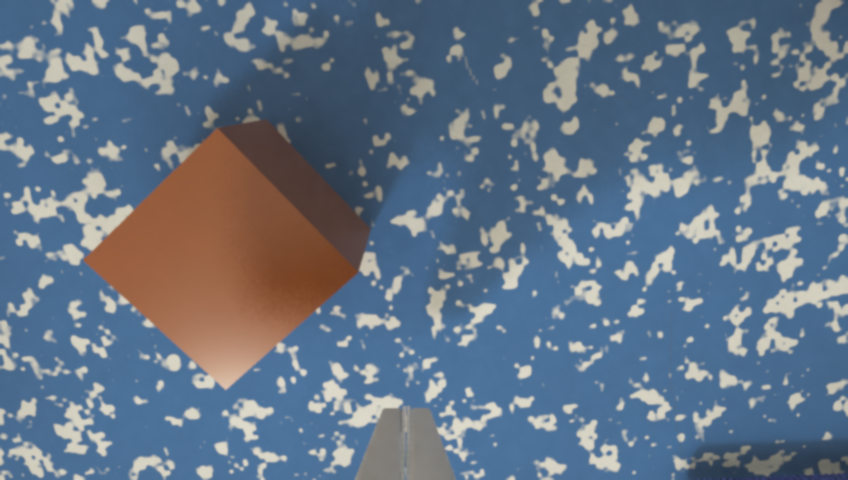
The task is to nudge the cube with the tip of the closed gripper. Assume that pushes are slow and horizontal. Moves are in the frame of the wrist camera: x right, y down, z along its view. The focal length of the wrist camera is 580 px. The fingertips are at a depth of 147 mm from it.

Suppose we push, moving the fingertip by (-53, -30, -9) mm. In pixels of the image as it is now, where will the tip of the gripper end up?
(181, 305)

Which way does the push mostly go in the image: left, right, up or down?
left

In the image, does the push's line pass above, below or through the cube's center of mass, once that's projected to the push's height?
Below it

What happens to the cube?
It slides, and turns clockwise by about 45° (seen from above).
